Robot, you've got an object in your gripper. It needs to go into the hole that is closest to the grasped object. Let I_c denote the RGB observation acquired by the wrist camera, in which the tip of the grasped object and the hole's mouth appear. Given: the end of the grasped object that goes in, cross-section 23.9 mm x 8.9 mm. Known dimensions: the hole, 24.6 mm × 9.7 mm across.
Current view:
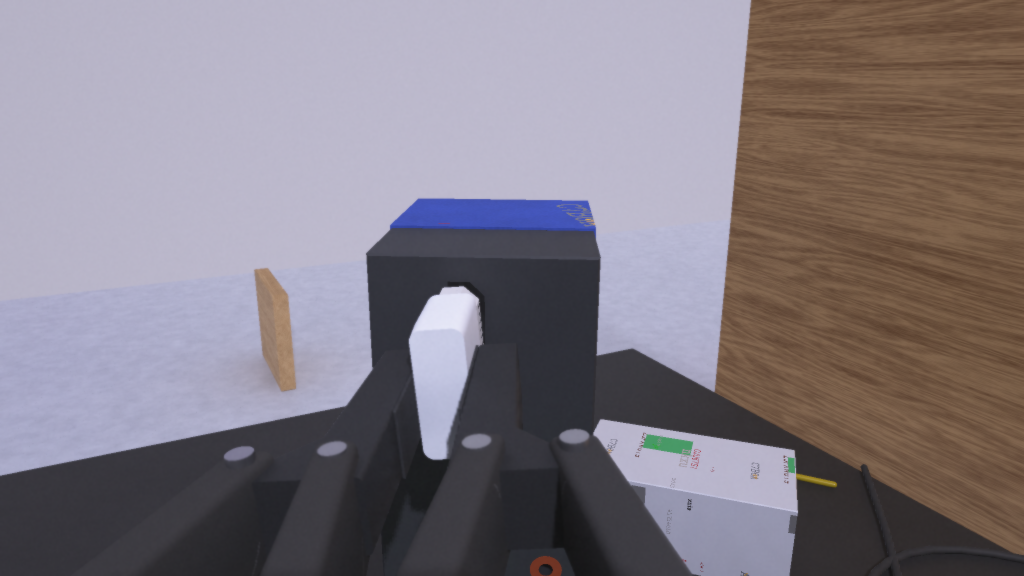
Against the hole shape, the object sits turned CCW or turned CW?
CCW
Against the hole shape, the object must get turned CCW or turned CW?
CW
